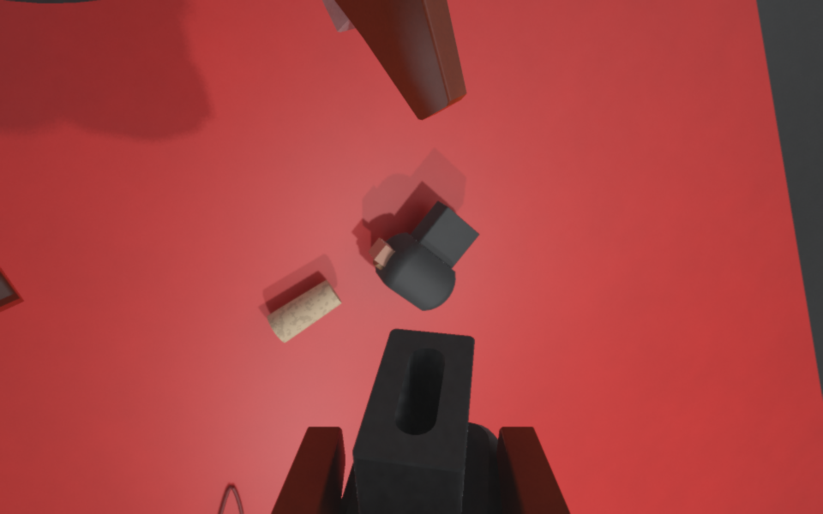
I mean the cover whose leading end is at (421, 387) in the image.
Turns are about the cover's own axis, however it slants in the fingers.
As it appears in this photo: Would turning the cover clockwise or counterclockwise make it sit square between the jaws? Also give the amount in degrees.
counterclockwise, 9 degrees
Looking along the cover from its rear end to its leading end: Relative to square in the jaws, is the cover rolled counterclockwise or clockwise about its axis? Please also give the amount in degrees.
counterclockwise, 9 degrees
